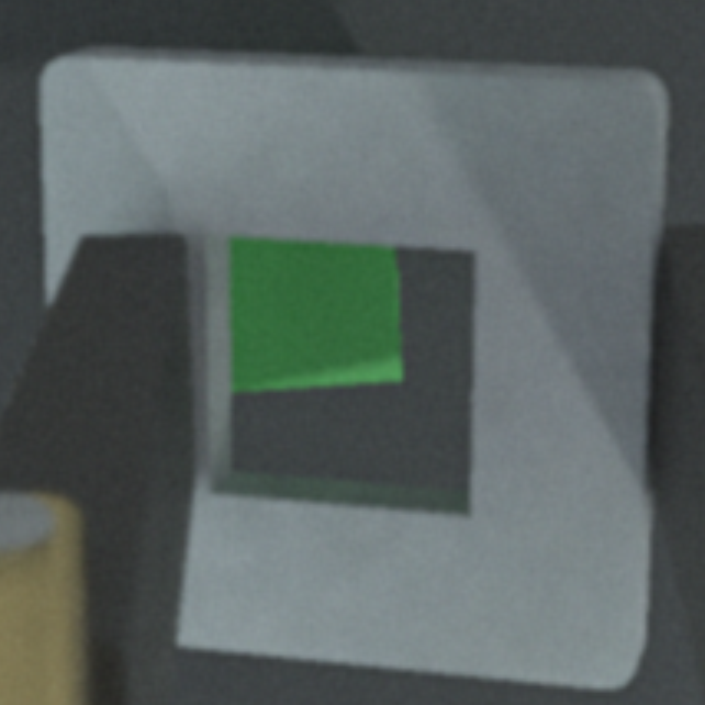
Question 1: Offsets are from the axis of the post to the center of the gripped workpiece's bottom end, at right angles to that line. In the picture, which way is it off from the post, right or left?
right

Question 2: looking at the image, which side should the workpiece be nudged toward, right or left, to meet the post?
left

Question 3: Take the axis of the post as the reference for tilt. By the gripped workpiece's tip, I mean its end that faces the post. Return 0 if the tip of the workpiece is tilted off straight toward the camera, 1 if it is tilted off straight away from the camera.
1

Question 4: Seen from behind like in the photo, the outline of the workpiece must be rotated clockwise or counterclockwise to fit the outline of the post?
counterclockwise

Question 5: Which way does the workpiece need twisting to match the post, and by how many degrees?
Counterclockwise, 3.5°

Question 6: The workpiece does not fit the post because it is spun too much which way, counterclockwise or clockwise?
clockwise

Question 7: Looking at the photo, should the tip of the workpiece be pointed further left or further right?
It should be pointed further left.

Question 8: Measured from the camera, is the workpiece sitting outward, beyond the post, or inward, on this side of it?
Inward
